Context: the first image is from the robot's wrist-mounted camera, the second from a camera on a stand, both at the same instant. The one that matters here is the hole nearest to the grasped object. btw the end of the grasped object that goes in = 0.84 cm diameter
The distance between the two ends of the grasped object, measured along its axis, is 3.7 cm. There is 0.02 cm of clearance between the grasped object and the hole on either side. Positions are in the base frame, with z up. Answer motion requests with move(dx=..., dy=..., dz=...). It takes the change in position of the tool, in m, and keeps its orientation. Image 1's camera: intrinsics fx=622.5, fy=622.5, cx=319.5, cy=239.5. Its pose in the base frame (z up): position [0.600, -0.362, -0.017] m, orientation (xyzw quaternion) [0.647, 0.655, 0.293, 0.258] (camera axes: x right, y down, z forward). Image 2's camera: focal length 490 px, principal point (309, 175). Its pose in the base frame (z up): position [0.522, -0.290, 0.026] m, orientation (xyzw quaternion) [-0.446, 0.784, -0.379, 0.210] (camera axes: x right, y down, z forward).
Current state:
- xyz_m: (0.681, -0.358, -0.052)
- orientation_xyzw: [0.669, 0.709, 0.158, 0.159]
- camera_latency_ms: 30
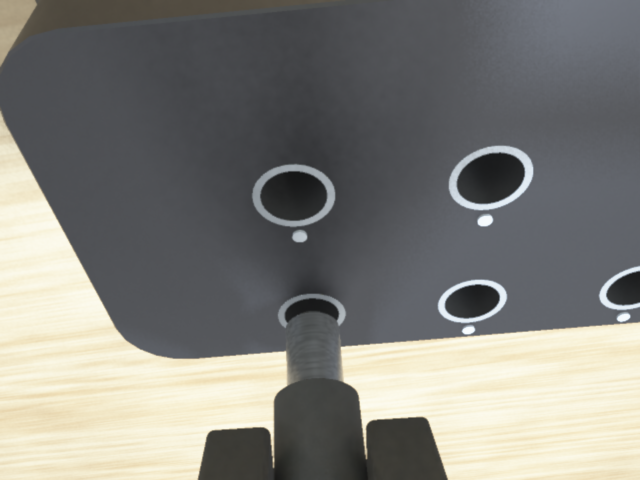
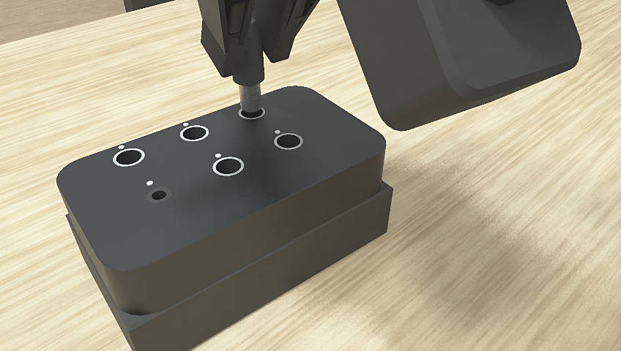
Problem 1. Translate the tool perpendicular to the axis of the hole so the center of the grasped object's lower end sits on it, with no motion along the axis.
move(dx=0.000, dy=0.000, dz=0.000)
